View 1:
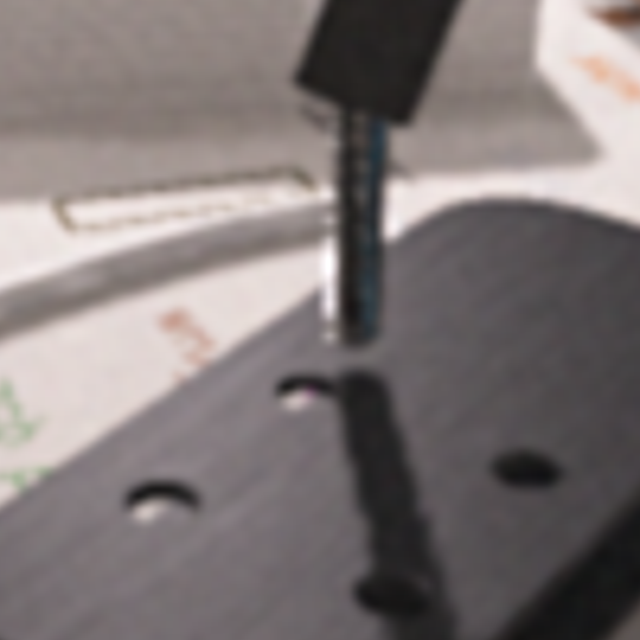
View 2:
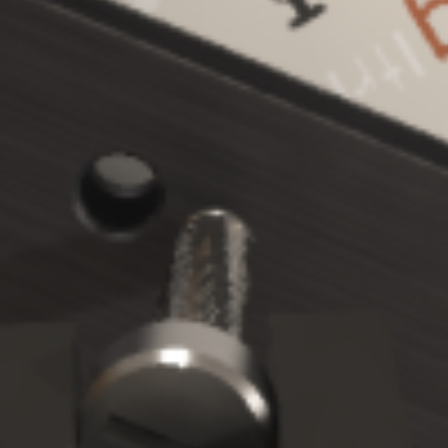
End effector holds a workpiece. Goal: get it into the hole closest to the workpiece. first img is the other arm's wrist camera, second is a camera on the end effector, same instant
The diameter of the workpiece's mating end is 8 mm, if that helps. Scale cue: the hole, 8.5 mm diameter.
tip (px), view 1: [353, 335]
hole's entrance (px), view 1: [309, 391]
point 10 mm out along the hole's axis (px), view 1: [312, 325]
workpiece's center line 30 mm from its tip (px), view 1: [360, 139]
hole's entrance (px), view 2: [118, 196]
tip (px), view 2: [215, 245]
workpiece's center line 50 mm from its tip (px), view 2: [177, 426]
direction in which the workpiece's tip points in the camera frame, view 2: [0.10, -0.19, 0.98]
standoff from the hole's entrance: 4 mm
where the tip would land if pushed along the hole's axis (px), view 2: [215, 235]
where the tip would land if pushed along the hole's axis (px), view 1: [352, 358]

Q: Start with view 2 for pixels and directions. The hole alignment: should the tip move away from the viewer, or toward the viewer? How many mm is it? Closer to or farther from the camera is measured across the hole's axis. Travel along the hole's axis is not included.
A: toward, 3 mm

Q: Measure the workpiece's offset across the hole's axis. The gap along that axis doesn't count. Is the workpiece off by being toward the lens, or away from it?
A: Away from the lens, 3 mm.

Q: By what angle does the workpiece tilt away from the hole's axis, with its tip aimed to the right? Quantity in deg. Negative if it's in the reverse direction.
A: 3

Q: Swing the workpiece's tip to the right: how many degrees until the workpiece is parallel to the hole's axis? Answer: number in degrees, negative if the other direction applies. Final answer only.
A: -3

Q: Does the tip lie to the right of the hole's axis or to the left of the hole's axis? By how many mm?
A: right, 10 mm

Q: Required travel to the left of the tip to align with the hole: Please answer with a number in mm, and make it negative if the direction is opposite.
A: 10
